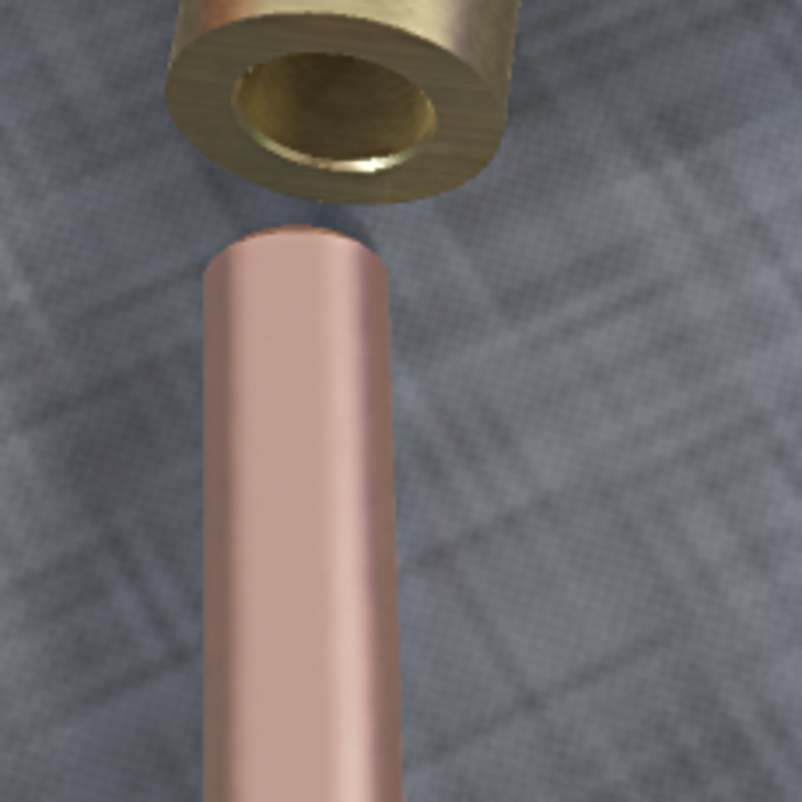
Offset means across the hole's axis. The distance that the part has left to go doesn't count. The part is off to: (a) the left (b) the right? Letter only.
a
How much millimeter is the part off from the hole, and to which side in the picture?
1 mm to the left
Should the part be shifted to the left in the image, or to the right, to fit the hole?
It should be shifted to the right.
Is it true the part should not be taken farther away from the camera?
Yes
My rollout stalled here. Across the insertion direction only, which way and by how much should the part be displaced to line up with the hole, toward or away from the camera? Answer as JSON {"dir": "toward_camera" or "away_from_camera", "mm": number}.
{"dir": "toward_camera", "mm": 1}
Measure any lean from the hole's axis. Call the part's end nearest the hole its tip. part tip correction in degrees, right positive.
8
